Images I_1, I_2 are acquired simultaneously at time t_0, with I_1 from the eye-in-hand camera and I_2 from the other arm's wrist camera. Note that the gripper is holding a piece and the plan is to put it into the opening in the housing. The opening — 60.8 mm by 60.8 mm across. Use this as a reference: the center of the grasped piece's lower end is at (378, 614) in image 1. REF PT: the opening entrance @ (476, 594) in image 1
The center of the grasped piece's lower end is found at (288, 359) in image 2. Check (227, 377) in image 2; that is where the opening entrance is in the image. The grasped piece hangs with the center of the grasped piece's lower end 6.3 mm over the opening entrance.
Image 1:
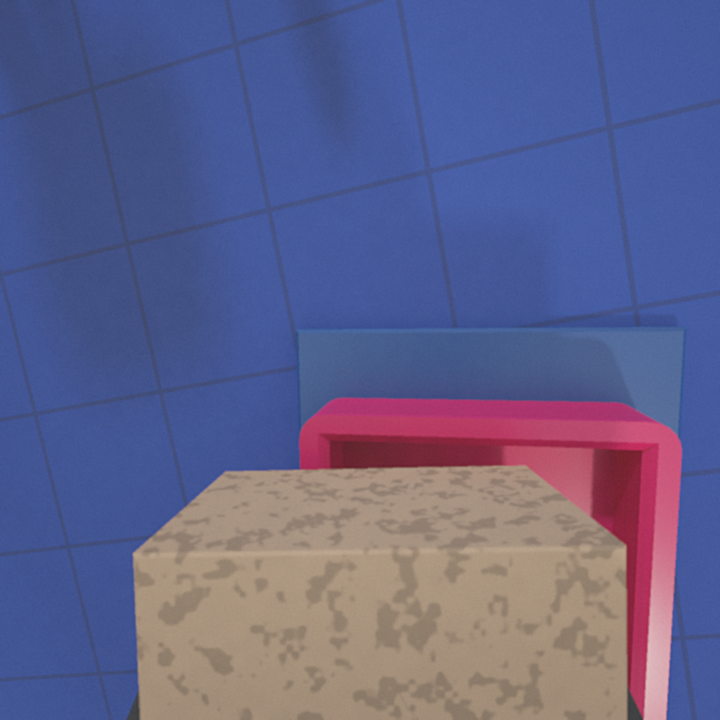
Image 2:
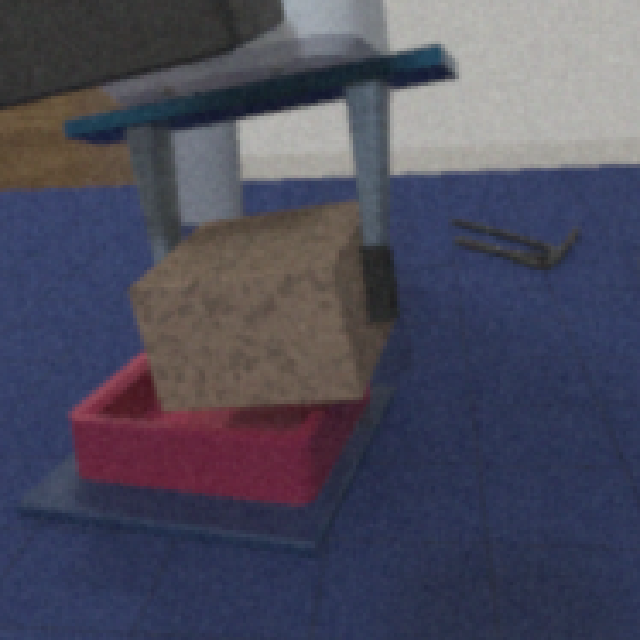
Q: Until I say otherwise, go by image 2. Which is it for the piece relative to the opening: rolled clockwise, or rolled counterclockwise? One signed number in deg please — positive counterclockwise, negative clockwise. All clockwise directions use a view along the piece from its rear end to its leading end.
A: 1
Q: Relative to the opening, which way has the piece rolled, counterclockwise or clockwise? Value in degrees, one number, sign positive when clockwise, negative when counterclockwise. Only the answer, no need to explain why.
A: -1
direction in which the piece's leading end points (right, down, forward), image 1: [0.02, -0.03, 1.00]
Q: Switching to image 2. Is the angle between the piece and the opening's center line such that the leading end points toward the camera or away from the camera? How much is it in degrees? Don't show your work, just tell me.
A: away, 1°
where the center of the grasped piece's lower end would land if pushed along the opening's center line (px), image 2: (289, 378)
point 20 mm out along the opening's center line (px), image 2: (221, 315)
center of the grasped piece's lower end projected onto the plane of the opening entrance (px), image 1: (382, 595)
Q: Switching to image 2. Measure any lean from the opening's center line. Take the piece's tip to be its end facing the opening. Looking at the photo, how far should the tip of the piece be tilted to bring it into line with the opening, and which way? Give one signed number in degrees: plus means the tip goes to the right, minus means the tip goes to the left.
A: -9°
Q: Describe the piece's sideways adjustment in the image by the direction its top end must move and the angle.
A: Right, 9°
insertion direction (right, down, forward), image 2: [0.08, 0.97, 0.24]
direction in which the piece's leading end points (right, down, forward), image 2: [0.24, 0.94, 0.26]
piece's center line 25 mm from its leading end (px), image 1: (380, 710)
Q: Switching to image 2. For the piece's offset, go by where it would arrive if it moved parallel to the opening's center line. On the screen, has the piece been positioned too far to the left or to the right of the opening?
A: It has been positioned too far to the right.
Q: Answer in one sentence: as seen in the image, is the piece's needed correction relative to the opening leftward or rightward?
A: Its needed correction is leftward.
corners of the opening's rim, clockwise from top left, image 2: (91, 411), (177, 336), (348, 346), (292, 430)
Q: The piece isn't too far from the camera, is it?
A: No, it isn't.
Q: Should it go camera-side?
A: No.
